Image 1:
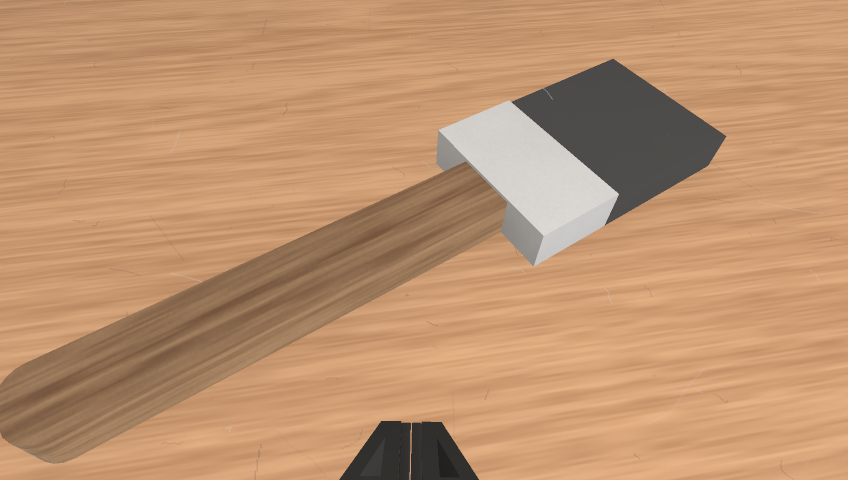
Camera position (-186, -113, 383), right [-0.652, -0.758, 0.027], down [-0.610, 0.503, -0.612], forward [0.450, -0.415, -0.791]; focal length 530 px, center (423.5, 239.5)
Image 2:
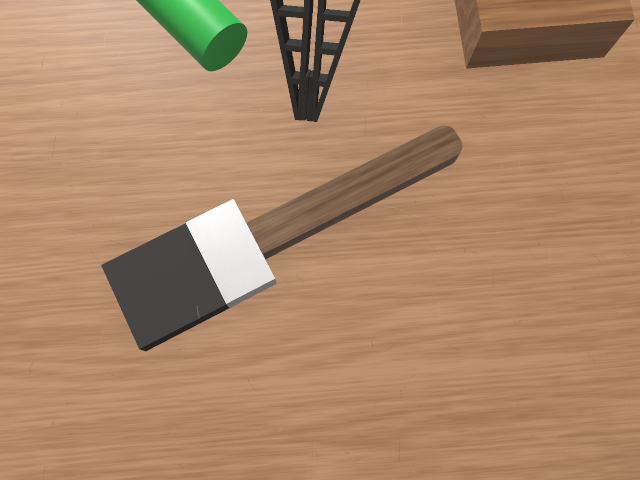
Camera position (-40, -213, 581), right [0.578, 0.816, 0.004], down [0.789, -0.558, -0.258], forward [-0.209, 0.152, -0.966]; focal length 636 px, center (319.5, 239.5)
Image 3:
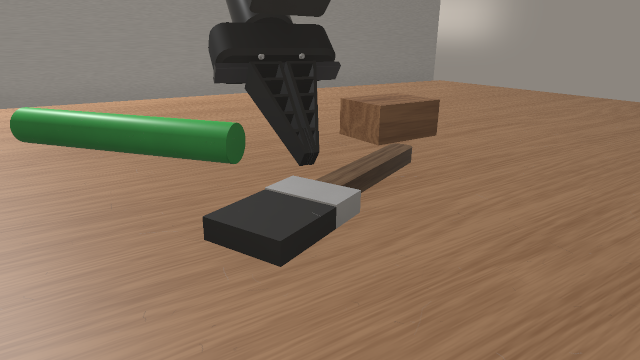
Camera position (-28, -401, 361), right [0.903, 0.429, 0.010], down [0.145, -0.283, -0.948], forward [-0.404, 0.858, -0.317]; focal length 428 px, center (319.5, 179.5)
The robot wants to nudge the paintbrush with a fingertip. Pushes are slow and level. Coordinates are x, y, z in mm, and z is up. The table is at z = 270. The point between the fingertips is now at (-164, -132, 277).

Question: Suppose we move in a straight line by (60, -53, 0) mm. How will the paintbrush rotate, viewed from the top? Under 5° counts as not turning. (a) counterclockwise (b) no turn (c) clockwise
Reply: c

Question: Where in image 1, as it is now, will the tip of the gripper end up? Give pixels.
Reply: (417, 166)

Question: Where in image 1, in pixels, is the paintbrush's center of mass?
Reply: (474, 200)

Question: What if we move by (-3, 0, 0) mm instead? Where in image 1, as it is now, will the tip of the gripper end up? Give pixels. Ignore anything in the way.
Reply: (420, 471)
